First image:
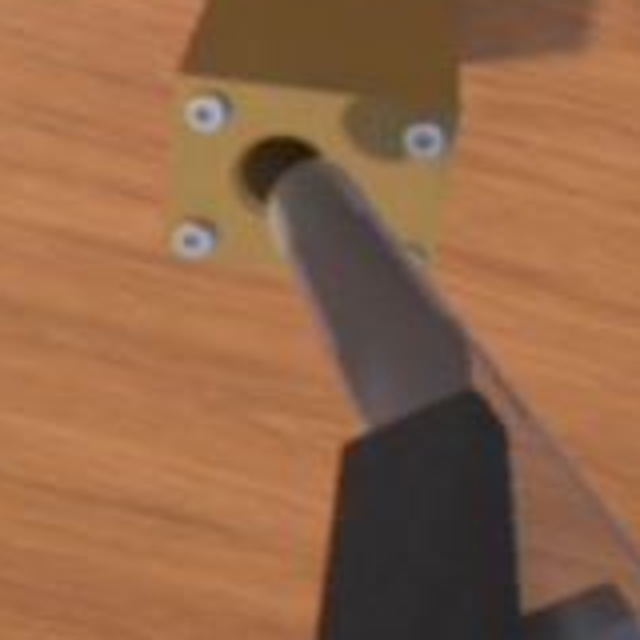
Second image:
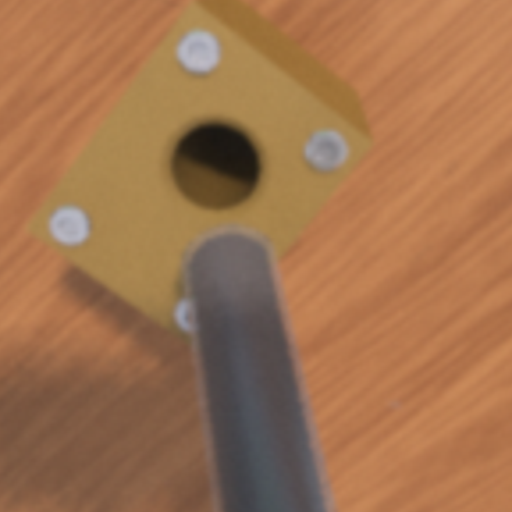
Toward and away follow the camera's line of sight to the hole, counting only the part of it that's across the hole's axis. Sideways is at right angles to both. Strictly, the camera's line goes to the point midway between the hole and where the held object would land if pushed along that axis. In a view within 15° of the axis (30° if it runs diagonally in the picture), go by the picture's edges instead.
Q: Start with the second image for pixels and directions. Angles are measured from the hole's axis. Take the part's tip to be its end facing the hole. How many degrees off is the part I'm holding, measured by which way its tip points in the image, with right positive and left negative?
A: -21.1°
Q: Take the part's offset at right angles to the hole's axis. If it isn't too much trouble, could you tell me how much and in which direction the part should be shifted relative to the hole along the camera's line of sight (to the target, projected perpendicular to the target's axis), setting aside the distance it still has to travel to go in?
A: 8 mm toward the camera
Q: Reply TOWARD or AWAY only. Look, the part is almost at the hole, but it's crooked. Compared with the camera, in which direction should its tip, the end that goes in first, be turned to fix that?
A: AWAY
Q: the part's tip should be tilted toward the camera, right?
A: no
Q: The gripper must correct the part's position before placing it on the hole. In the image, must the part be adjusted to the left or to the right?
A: To the left
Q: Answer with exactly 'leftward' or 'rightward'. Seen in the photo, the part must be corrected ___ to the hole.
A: leftward
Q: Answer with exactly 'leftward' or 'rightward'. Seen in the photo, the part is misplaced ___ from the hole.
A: rightward
